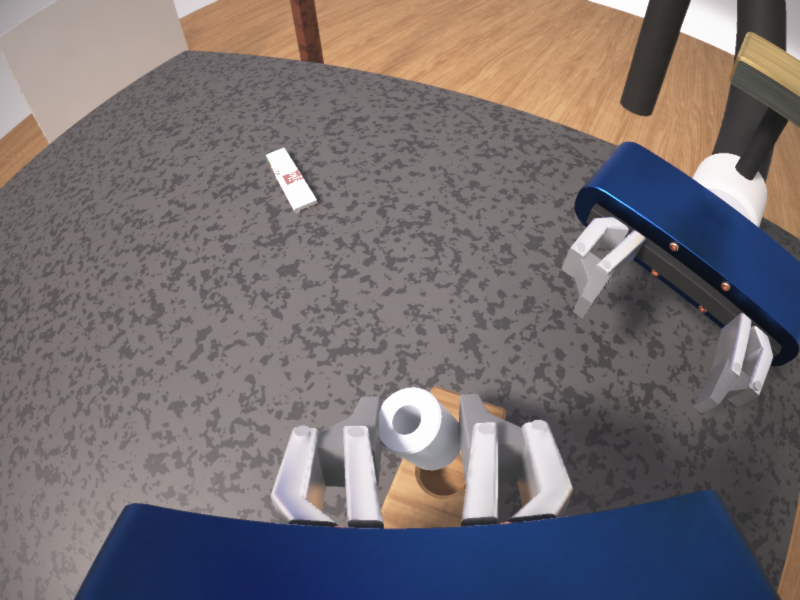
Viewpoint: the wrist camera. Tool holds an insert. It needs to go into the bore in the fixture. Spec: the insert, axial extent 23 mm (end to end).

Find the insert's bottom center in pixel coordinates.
[433, 440]
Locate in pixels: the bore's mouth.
[444, 470]
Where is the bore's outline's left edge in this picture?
[419, 471]
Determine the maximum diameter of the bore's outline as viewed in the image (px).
50 px
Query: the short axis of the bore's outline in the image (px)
47 px
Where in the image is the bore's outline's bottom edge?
[444, 494]
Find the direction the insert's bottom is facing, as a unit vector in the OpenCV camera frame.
[0.39, 0.53, 0.75]
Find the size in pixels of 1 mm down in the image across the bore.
2.2
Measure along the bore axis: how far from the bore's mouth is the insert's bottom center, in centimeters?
Unclear from nearly end-on: probably 3.20 to 5.10 cm. A side view would help.
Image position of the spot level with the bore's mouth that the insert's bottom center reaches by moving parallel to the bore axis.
[431, 467]
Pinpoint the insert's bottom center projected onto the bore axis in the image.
[449, 444]
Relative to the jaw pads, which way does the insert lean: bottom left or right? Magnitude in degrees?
right, 21 degrees
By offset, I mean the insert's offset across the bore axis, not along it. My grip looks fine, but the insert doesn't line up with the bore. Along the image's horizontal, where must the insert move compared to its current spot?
To the right of it.
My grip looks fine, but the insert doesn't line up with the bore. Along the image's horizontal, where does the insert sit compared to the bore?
To the left of it.
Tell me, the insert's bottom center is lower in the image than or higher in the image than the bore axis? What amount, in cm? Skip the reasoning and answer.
higher, 0.17 cm
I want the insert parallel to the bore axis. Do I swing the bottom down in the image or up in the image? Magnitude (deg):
up, 1 degree
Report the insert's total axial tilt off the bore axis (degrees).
21 degrees
